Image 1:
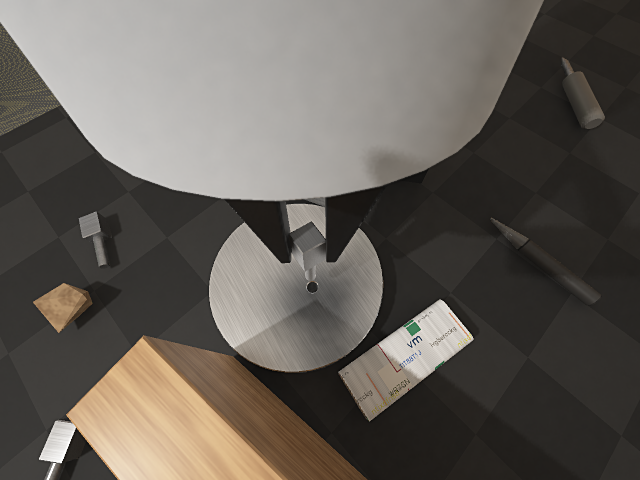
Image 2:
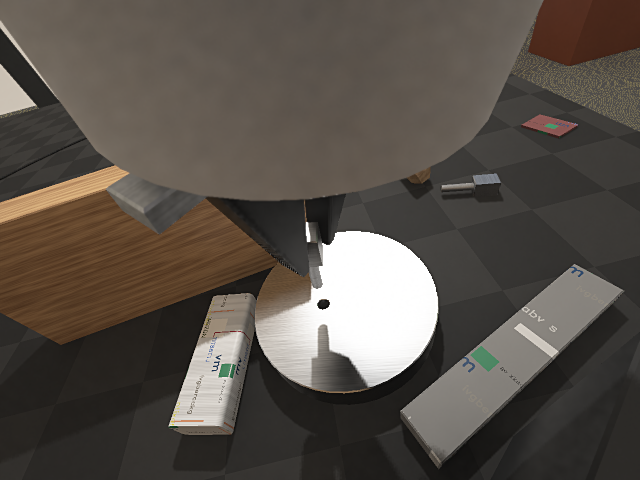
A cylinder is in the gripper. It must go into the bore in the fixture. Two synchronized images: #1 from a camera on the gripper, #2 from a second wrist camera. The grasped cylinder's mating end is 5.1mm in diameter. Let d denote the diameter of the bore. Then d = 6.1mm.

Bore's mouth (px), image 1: (312, 287)
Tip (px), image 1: (310, 276)
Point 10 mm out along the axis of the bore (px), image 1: (311, 281)
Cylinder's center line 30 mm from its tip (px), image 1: (308, 245)
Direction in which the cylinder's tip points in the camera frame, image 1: [-0.01, 0.50, 0.87]
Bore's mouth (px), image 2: (323, 303)
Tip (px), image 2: (317, 284)
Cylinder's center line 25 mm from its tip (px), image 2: (308, 251)
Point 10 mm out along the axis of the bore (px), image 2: (319, 293)
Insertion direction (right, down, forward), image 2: [0.19, 0.68, 0.70]
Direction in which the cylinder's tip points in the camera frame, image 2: [0.13, 0.65, 0.75]
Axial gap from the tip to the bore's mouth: 17.2 mm
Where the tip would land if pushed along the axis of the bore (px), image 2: (324, 304)
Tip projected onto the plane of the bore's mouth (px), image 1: (312, 286)
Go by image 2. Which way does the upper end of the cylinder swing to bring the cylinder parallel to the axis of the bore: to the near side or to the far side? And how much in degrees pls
Far side, 4.3°
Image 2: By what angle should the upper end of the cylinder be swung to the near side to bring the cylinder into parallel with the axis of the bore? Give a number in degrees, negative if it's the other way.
-4.3
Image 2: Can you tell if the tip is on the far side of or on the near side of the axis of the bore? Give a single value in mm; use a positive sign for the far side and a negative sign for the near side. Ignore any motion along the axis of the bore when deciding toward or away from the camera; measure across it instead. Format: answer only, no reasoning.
-0.3
